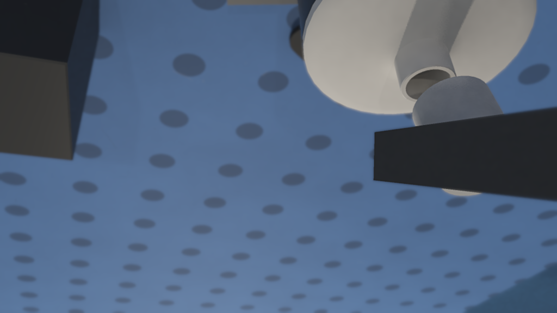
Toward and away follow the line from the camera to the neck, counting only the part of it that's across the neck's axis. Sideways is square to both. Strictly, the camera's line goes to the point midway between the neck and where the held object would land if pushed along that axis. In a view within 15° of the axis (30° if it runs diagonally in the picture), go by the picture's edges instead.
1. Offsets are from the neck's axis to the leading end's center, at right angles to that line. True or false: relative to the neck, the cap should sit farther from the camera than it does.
True
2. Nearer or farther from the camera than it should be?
nearer
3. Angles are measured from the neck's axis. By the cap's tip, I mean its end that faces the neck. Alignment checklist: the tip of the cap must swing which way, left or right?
right
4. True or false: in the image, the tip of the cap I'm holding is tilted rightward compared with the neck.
False
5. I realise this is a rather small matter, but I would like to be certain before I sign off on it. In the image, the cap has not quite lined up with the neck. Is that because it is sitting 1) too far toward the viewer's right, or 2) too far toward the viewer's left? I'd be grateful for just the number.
1
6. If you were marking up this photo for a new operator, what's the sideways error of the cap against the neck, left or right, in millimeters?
Right, 3 mm
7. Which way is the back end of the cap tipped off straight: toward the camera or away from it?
The back end is tipped toward the camera.
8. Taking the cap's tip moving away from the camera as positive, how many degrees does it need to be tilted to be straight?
-6°
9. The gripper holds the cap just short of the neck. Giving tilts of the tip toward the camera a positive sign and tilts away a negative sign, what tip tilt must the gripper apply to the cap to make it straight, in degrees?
+6°
